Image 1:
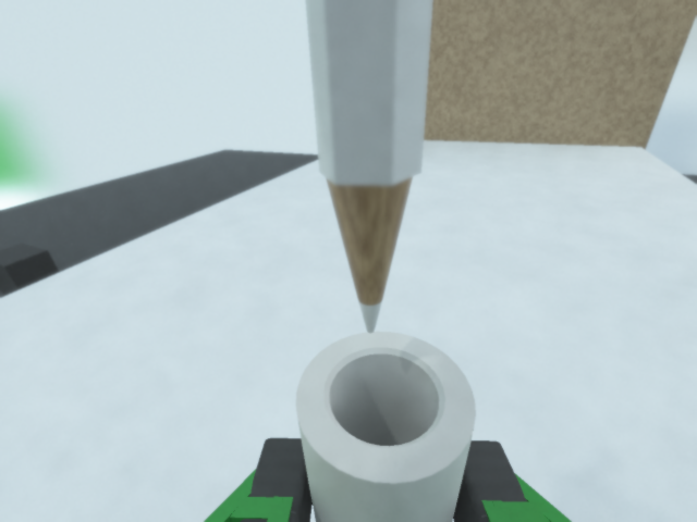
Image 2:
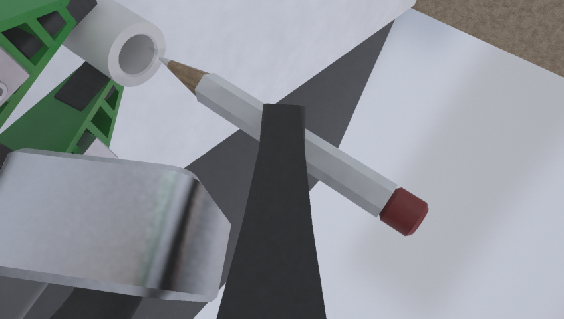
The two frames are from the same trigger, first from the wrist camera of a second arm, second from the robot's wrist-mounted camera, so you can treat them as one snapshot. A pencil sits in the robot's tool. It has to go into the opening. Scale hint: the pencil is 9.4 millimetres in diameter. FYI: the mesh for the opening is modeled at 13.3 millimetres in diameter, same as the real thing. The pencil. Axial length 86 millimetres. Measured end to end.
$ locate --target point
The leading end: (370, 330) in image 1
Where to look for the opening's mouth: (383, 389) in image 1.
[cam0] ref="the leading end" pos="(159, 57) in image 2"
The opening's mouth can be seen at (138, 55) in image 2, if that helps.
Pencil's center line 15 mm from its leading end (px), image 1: (369, 210)
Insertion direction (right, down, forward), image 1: [0.04, 0.87, 0.49]
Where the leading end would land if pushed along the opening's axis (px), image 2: (143, 47)
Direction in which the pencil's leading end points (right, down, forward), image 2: [-0.80, -0.53, 0.28]

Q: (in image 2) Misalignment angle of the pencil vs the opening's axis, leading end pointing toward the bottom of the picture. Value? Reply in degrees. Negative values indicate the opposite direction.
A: 0
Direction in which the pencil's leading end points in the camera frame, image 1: [0.04, 0.88, 0.48]
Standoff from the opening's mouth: 7.1 mm
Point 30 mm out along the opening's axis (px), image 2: (211, 103)
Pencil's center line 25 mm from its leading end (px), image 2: (222, 97)

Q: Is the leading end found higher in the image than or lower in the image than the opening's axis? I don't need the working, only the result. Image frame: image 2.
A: Higher
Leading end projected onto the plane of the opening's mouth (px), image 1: (370, 372)
